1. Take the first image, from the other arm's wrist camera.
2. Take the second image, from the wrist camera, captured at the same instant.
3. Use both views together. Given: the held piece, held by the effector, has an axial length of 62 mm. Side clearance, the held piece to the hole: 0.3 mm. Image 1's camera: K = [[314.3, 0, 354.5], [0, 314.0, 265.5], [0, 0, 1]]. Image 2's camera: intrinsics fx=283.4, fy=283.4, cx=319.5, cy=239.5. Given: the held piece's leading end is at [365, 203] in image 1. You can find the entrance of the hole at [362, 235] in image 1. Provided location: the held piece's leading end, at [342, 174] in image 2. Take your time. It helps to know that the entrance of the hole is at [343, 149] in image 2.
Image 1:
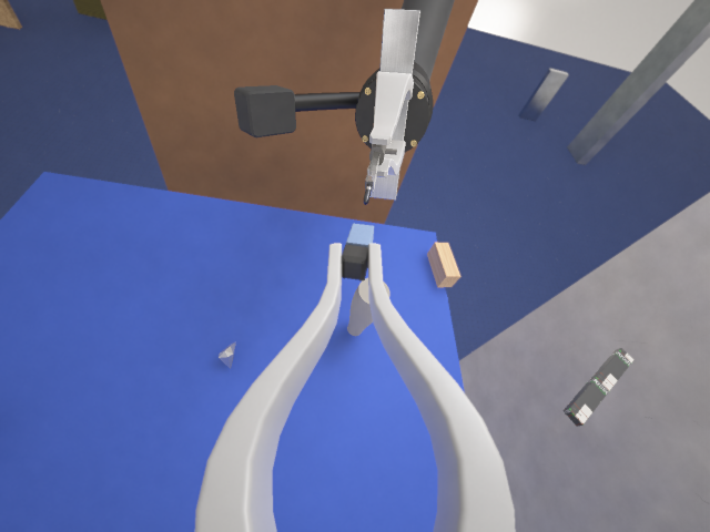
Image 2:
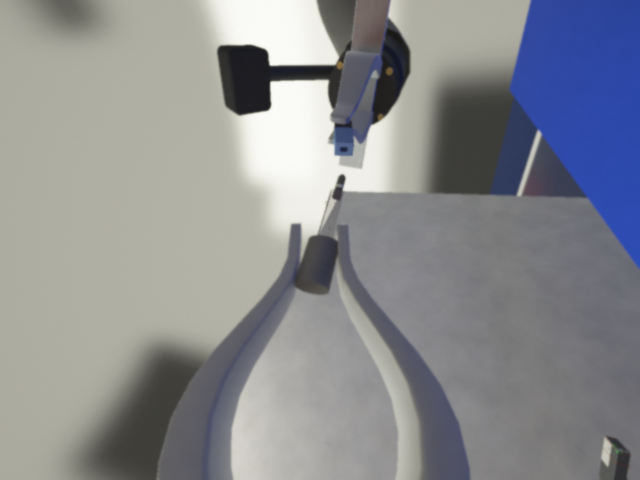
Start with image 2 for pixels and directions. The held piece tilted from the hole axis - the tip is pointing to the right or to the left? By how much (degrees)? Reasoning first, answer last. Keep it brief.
Tip at [342, 174]
50 mm back along its center line: [319, 259]
If it were straight, that would be at [347, 262]
The difference has a component of 28.3 px to the left
At about 2.78 px/mm, that's 28.3 / 2.78 = 10.2 mm
Its tail end leans asin(10.2 / 50) = 12° that way, so its tip points to the right
Answer: 12° right

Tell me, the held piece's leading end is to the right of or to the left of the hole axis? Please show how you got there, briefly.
Tip at [342, 174], hole at [343, 149]
Gap along the axis ≈ 25.0 mm
Pushed straight in, it lands at [340, 145]
Its miss has a component of 2.7 px to the left
Scale that way ≈ 1.9 px/mm
Offset = 2.7 / 1.9 = 1.4 mm
Answer: left

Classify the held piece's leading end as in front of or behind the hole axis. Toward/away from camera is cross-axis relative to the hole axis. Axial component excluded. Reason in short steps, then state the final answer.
Image 2: tip at [342, 174], hole at [343, 149]
Image 1: tip at [365, 203], hole at [362, 235]
Let g be the gap along the axis, d the offset away from image 2's camera, and s the offset to the right in image 2
s ≈ -1.4 mm
In image 2 it looks 11.2 mm out along the axis: 0.54 g + 0.84 d + 0.01 s = 11.2
In image 1 it looks -2.8 mm across the axis (right is positive): 1.0 d + 0.04 s = -2.8
Solving: g = 25.0 mm, d = -2.7 mm
Answer: in front

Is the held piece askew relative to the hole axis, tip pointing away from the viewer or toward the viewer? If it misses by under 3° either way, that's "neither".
neither
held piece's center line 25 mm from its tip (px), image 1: [372, 173]
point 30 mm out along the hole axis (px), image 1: [371, 202]
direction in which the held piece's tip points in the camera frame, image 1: [-0.17, 0.74, -0.65]
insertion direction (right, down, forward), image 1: [-0.17, 0.59, -0.79]
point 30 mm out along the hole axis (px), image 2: [346, 186]
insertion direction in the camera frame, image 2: [0.01, -0.77, 0.64]
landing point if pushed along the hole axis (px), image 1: [356, 230]
